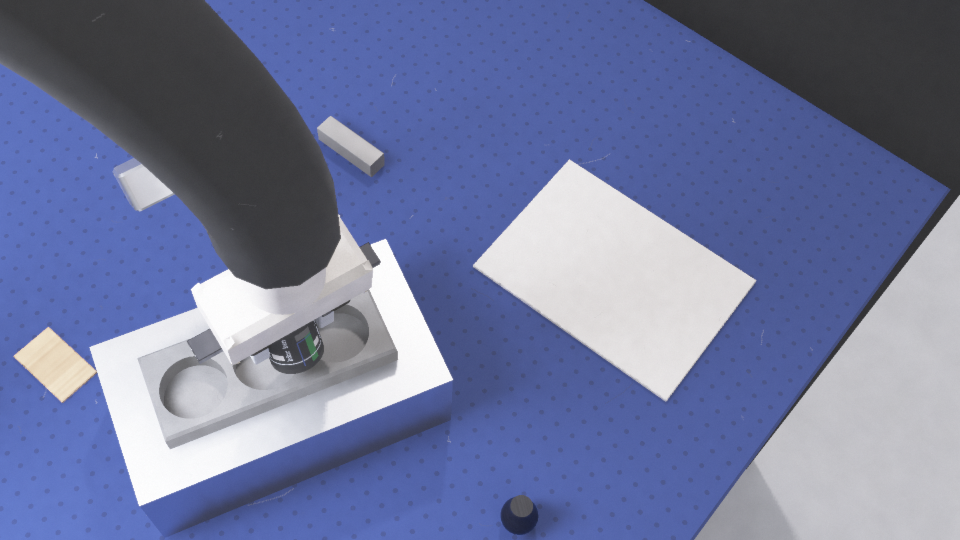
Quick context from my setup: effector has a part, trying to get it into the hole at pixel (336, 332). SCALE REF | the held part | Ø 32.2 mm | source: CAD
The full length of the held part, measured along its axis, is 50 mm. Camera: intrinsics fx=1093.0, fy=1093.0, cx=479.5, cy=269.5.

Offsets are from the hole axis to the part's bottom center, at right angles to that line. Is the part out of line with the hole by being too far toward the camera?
Yes
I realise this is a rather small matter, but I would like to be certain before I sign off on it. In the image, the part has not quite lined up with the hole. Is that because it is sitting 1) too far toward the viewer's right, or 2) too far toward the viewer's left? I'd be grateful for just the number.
2
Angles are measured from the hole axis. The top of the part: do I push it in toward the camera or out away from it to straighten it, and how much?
In toward the camera, 20 degrees
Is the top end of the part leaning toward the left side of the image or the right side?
Left side
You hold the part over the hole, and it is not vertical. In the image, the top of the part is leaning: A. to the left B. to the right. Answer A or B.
A
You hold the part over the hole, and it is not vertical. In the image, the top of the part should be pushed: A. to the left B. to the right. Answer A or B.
B
